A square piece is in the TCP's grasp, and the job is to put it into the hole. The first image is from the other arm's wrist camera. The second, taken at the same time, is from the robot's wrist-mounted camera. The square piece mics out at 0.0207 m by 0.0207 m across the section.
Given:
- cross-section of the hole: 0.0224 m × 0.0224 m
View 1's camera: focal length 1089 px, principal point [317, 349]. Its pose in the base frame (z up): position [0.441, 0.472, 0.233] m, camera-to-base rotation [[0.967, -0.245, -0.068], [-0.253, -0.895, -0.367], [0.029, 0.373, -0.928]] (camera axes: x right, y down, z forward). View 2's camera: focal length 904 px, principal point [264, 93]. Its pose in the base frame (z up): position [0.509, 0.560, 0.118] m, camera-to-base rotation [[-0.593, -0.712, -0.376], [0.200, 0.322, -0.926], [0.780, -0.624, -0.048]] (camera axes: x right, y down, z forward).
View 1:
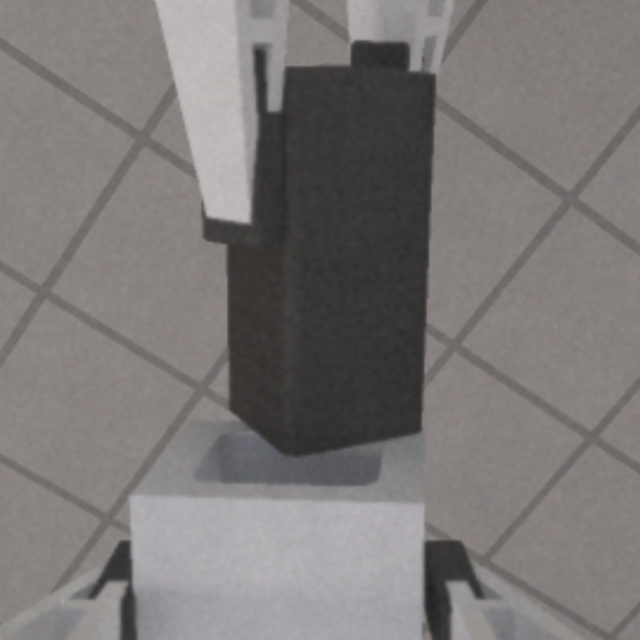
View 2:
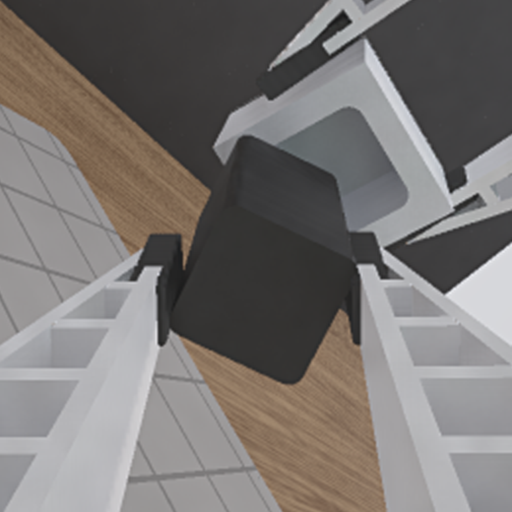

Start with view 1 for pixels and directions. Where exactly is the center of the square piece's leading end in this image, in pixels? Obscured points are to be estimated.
[323, 418]
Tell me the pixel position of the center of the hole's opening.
[293, 456]
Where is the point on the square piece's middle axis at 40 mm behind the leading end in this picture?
[326, 122]
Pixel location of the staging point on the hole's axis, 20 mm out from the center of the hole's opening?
[291, 299]
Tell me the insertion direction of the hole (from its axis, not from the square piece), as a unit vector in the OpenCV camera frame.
[0.01, 0.98, 0.19]
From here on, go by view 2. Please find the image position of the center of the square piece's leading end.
[267, 202]
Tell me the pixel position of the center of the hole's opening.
[332, 179]
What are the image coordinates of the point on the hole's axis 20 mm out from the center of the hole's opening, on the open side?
[329, 219]
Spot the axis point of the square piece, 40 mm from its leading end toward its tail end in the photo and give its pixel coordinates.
[263, 280]
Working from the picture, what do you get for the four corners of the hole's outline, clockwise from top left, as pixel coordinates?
[251, 157], [354, 100], [414, 200], [312, 254]
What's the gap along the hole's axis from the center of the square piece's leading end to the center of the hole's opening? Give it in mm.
1.6 mm
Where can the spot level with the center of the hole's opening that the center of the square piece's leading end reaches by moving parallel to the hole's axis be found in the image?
[268, 199]
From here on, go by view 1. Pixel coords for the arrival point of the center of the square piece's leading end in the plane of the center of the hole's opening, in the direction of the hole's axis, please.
[323, 430]
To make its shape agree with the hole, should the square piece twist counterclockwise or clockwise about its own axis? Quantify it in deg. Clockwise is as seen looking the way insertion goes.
Clockwise, 32.9°
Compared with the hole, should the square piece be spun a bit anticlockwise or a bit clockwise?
clockwise
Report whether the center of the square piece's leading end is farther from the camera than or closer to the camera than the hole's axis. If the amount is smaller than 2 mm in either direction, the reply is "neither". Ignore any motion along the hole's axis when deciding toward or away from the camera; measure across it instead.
Farther
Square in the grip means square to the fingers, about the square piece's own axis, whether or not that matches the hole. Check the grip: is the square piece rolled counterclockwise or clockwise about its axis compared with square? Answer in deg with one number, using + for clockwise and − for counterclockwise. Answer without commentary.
+26.8
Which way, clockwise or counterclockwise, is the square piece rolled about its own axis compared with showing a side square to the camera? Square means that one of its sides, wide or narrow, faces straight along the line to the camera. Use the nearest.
Counterclockwise
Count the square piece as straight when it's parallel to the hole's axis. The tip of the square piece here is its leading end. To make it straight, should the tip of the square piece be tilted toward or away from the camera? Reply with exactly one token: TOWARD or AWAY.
TOWARD
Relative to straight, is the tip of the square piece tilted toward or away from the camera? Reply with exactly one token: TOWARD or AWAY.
AWAY
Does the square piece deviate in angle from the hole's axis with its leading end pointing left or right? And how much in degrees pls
Left, 0.7°
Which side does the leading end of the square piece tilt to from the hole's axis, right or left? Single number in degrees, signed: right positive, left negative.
-0.7
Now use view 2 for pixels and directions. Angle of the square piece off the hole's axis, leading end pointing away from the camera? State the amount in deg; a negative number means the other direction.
+5.4
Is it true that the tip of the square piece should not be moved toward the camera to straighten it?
No
